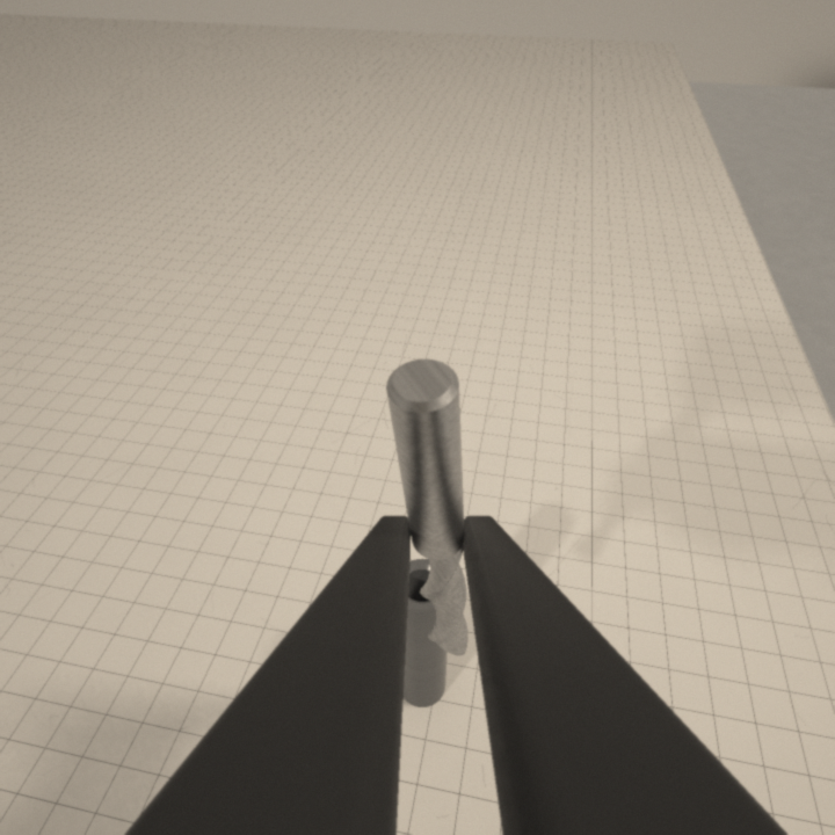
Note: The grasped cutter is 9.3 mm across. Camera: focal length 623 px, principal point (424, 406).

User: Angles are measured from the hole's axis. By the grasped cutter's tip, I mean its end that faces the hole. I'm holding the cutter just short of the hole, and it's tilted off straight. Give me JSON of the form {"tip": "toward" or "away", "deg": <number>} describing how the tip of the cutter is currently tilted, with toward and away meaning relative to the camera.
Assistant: {"tip": "away", "deg": 7.7}

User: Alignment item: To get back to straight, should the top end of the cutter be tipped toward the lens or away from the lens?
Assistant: The top end should be tipped 7.7° away from the lens.

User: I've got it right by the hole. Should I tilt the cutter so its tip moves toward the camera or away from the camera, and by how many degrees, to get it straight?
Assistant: Tip toward the camera, 7.7°

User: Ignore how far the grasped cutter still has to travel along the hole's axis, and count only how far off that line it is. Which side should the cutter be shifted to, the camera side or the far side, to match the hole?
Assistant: The far side, 16.9 mm.

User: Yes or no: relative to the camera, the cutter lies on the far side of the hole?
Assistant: No

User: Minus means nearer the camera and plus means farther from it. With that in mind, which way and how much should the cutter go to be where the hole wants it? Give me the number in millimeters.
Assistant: +16.9 mm

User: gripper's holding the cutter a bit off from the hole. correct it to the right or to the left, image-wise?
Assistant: to the left

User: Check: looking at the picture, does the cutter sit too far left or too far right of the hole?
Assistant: Too far right

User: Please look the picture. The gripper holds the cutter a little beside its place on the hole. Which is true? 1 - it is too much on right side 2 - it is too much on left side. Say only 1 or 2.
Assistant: 1

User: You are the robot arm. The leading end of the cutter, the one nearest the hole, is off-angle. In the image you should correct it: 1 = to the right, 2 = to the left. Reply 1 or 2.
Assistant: 2

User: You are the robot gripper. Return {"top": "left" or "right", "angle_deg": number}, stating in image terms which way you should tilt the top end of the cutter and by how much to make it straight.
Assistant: {"top": "right", "angle_deg": 3.6}
